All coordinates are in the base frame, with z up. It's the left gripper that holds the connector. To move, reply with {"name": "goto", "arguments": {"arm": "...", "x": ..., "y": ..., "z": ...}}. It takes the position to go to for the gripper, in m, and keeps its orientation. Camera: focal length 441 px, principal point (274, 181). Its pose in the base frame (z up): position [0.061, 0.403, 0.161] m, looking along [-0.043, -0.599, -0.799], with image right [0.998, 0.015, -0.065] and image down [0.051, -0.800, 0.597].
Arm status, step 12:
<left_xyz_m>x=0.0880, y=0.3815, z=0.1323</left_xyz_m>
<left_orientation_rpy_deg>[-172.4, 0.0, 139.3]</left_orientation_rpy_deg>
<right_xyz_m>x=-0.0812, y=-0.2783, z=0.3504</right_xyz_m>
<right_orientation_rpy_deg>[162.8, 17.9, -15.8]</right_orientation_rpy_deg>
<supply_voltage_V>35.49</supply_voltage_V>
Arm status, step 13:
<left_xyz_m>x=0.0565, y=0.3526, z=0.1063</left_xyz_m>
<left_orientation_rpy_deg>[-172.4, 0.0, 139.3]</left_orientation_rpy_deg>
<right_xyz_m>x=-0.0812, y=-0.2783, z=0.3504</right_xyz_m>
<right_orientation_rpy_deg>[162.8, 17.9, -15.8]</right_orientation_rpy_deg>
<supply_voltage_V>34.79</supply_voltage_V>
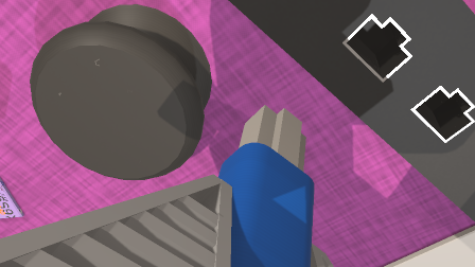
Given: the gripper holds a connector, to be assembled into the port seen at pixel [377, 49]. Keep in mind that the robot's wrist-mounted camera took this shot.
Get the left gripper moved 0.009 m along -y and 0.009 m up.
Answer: {"name": "goto", "arguments": {"arm": "left", "x": 0.0565, "y": 0.3436, "z": 0.1153}}
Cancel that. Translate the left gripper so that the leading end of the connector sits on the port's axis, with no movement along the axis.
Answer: {"name": "goto", "arguments": {"arm": "left", "x": 0.0778, "y": 0.3655, "z": 0.1063}}
